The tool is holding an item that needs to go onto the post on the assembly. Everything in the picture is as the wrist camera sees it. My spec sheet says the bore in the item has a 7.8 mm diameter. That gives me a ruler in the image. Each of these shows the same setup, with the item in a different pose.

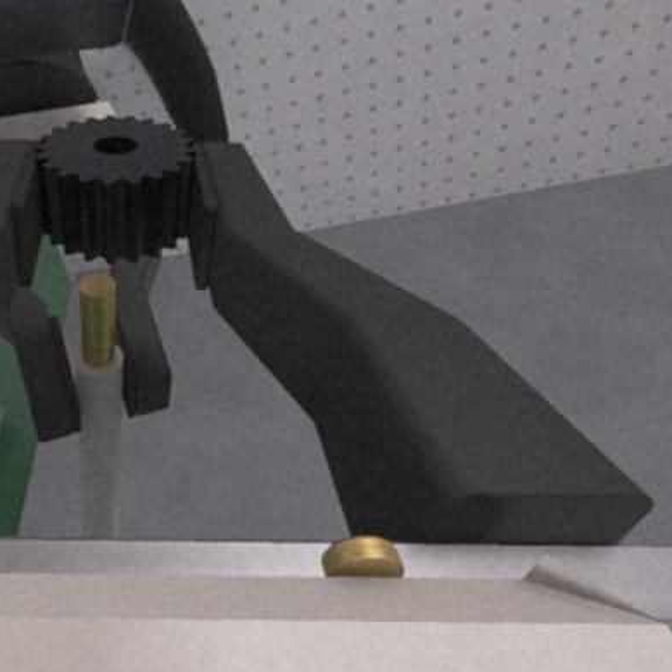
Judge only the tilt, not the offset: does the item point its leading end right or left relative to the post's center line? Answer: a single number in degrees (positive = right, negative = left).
1
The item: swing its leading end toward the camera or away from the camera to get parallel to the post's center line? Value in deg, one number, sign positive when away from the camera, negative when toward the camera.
0
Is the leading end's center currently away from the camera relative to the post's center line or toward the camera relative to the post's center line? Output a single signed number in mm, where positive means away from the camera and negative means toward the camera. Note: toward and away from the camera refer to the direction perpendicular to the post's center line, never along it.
0.2
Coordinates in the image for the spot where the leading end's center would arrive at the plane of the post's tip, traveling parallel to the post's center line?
(115, 284)

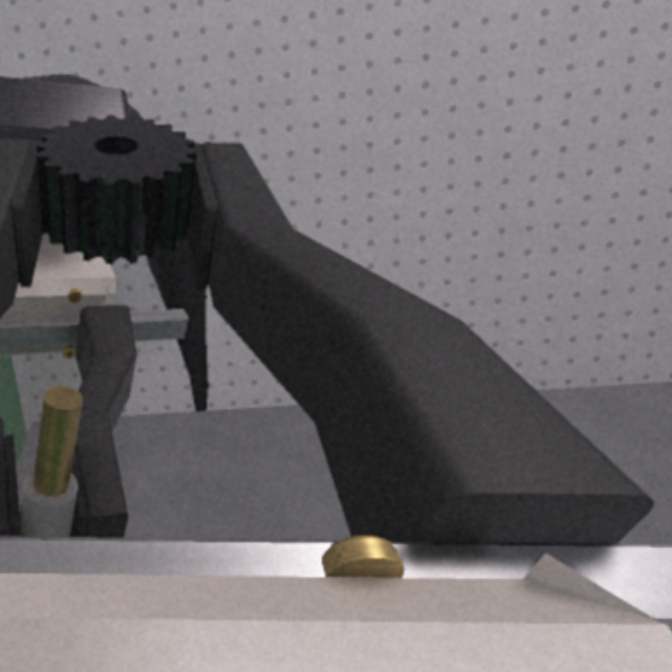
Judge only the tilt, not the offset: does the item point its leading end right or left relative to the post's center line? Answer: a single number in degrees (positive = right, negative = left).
7
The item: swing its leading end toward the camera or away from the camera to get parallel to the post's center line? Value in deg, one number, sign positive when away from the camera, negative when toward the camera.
-17
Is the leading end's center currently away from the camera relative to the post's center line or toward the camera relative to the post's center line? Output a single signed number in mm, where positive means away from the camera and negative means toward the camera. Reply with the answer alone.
7.0
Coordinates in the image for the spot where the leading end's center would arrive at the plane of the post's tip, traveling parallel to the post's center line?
(90, 380)

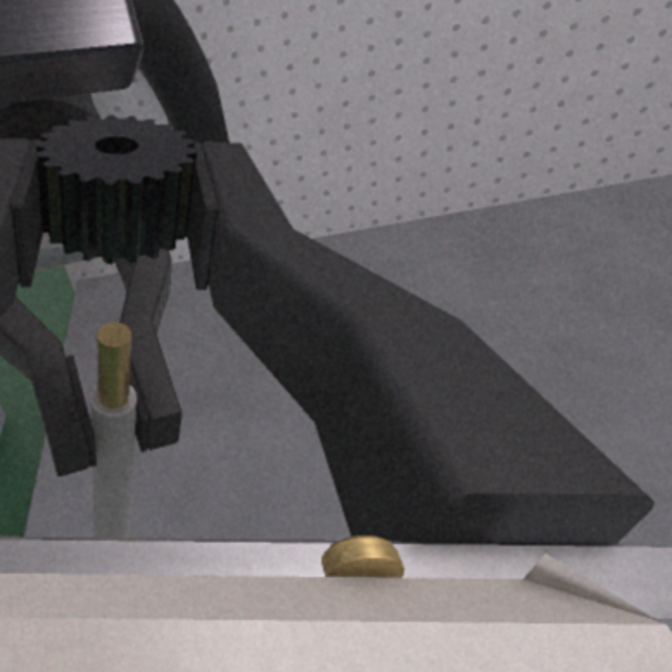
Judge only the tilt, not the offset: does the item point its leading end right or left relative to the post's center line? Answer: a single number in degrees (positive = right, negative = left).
0
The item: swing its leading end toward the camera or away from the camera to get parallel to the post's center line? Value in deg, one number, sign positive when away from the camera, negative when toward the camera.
0
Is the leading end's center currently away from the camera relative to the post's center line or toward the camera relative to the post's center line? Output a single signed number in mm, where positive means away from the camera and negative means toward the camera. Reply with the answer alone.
0.0
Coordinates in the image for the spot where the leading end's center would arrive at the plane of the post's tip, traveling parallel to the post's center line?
(114, 334)

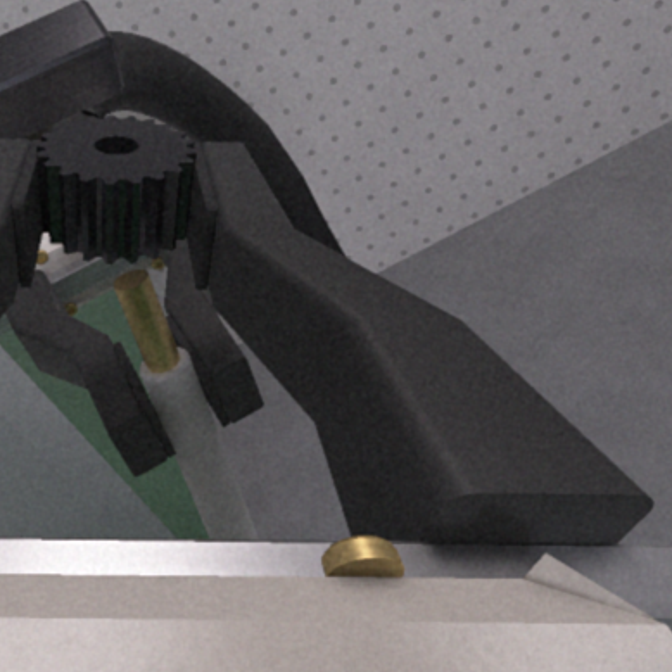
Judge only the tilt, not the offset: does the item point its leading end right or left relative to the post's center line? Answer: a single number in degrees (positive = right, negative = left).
-18
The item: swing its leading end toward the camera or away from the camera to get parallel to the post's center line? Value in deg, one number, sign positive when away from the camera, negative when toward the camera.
-16
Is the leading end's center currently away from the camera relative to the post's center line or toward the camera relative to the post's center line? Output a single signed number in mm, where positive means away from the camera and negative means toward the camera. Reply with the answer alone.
-0.5
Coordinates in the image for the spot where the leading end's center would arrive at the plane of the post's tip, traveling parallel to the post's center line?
(138, 277)

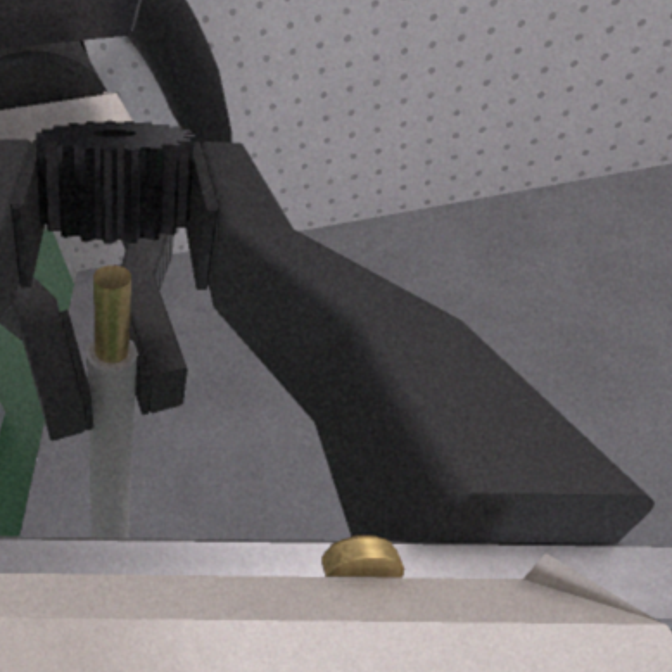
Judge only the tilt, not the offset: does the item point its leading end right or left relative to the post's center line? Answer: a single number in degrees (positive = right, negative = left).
1
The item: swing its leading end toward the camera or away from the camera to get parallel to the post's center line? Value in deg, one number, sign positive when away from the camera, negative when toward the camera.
13
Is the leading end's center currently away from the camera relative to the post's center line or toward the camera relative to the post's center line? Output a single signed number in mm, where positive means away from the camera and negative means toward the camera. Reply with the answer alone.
1.4
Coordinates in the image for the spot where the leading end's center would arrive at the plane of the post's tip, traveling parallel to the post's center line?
(114, 272)

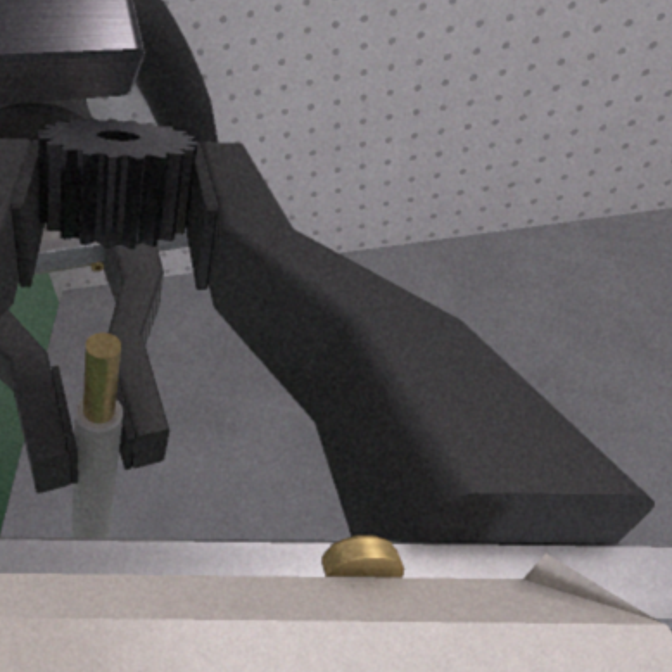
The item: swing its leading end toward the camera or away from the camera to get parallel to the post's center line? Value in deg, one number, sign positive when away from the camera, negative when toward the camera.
9
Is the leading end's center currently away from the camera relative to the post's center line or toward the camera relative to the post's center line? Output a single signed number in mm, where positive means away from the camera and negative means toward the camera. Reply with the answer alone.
3.3
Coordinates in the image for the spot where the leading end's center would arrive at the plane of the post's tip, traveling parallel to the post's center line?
(105, 334)

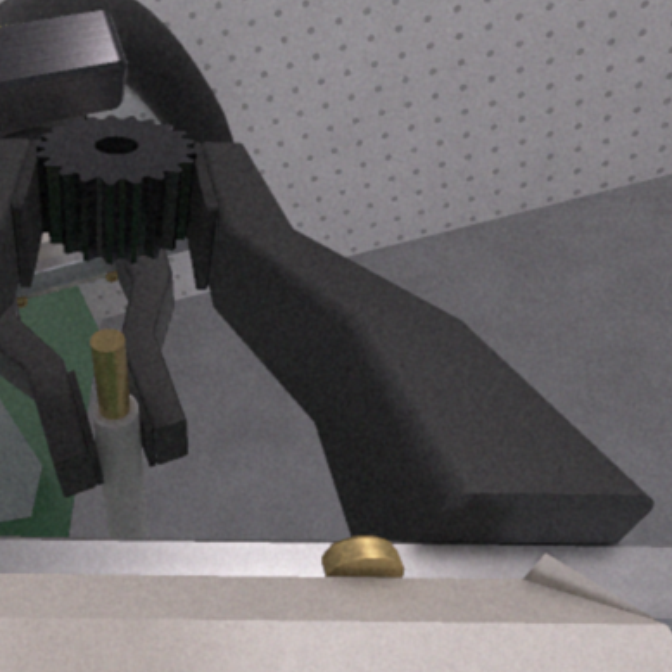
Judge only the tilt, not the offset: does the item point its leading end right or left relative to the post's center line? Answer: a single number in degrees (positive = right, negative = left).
-5
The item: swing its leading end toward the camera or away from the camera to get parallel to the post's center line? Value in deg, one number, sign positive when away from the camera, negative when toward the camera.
-5
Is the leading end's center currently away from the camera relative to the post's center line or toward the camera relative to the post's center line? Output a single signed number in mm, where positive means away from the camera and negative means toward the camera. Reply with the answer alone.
-0.8
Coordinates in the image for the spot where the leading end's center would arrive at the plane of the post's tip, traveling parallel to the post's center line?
(126, 340)

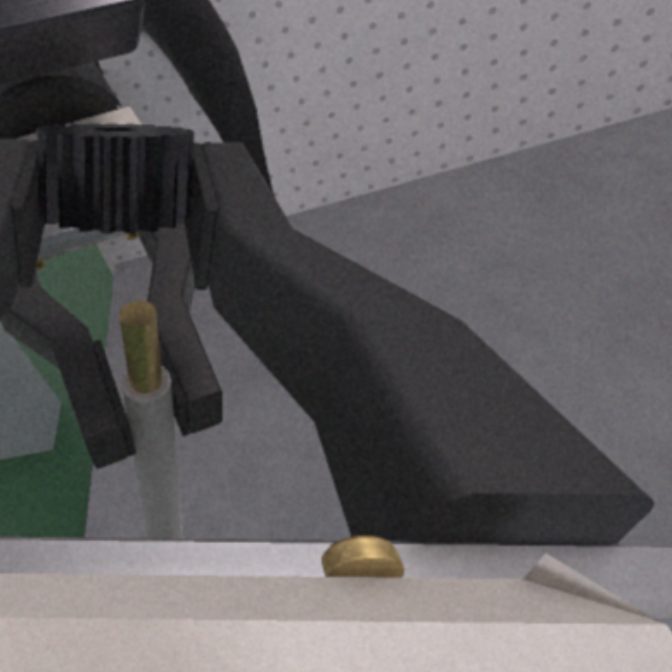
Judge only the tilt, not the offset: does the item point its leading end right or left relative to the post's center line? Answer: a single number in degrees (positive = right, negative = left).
-8
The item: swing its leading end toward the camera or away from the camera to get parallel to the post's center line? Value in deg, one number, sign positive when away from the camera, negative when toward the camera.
20
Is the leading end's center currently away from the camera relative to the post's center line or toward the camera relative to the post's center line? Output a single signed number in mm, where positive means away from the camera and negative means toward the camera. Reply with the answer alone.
4.4
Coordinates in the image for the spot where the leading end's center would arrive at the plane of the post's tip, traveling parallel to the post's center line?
(126, 299)
